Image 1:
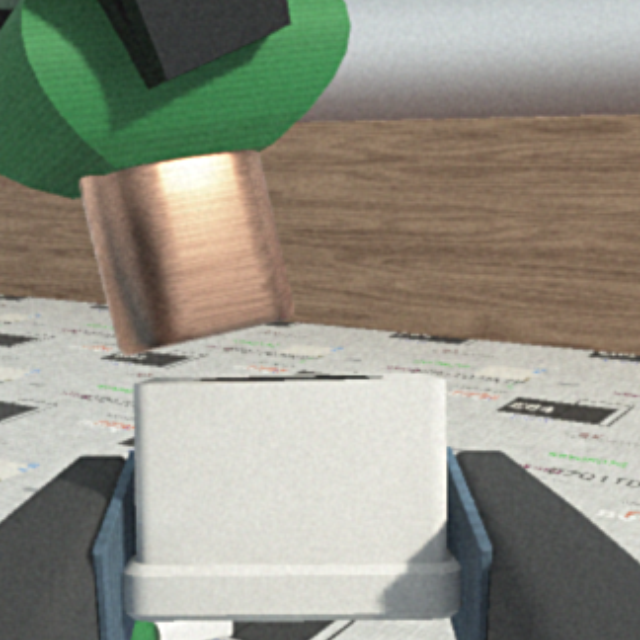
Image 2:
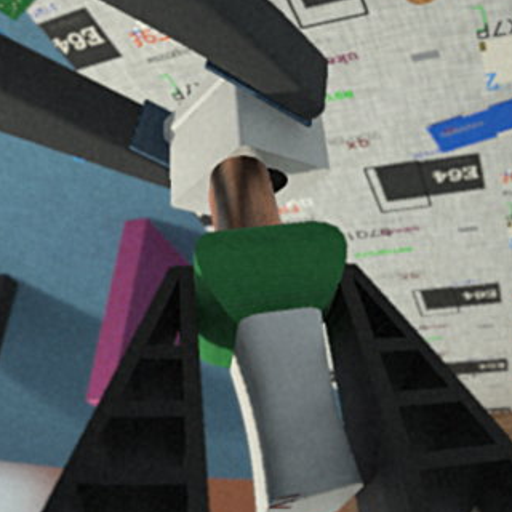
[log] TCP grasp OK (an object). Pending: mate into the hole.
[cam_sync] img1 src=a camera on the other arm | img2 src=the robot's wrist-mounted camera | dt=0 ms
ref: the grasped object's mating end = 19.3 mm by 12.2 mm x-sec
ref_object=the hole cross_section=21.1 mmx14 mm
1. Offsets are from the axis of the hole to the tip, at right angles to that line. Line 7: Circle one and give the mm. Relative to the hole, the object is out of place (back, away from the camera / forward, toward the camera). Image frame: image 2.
Forward, toward the camera, 11.7 mm

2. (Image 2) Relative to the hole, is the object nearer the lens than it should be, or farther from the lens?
Nearer

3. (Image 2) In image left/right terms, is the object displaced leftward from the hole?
Yes

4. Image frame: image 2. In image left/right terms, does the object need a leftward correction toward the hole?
No

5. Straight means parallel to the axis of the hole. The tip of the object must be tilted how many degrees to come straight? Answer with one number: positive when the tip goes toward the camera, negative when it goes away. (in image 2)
+10.1°

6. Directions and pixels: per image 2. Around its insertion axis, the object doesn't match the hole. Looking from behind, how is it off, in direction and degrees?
Counter-clockwise by 28.2°

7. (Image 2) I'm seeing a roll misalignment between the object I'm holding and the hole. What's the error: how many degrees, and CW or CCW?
28.2° CCW

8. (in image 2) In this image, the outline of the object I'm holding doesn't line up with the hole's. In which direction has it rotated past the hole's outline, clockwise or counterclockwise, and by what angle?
Counterclockwise, 28.2°.

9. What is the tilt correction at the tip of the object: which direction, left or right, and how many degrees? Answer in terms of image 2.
Right, 7.3°

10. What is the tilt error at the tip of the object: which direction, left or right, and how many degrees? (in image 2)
Left, 7.3°

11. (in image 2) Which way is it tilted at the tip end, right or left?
left
